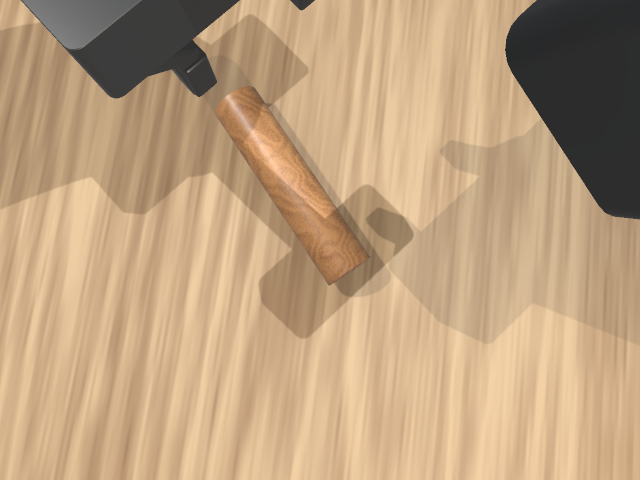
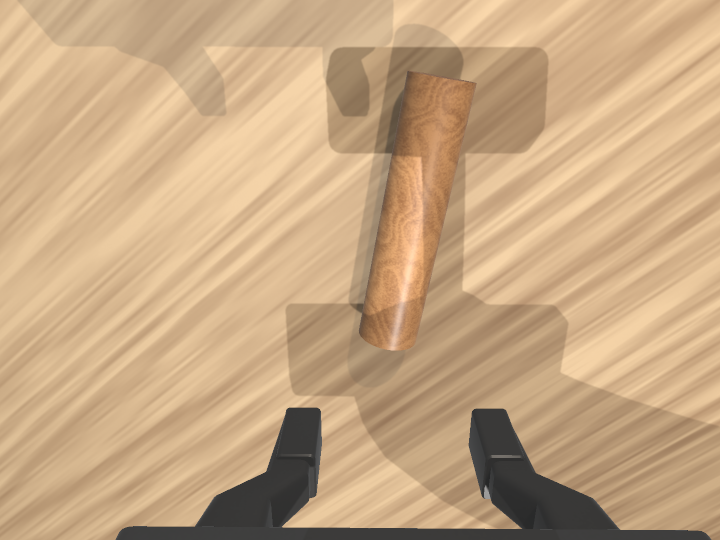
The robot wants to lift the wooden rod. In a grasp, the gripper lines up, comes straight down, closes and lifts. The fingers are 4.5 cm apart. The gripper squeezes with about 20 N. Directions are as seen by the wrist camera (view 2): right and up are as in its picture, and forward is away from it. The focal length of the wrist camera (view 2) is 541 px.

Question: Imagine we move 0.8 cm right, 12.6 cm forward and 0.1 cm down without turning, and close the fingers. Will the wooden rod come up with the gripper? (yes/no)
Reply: no
